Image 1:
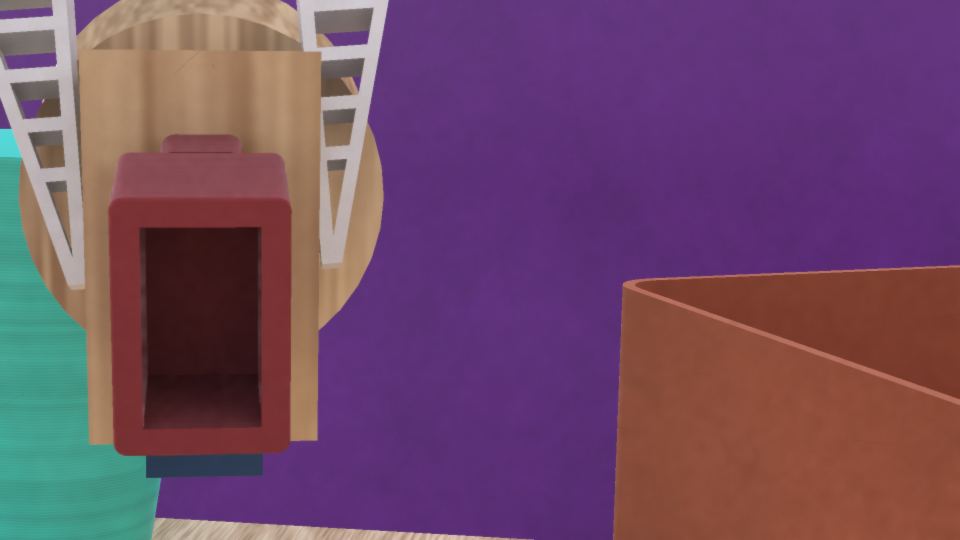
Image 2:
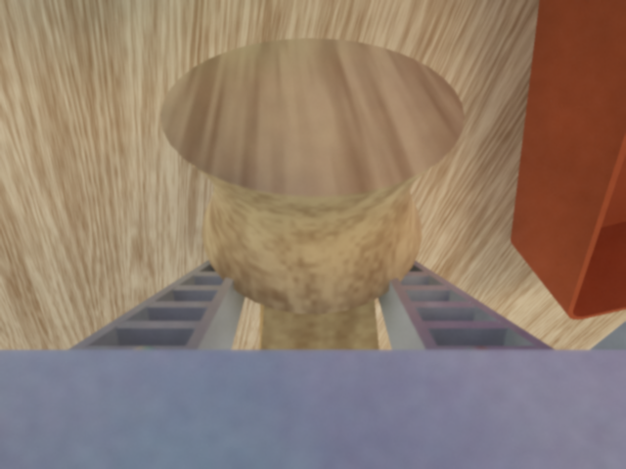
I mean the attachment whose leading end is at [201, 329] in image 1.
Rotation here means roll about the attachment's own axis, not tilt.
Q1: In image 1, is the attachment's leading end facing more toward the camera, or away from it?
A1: Toward
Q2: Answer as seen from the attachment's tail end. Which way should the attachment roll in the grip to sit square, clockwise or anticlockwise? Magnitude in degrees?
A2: Clockwise, 5°
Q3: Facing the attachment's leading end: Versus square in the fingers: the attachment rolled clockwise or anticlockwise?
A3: Clockwise
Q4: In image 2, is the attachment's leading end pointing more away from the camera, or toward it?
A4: Away
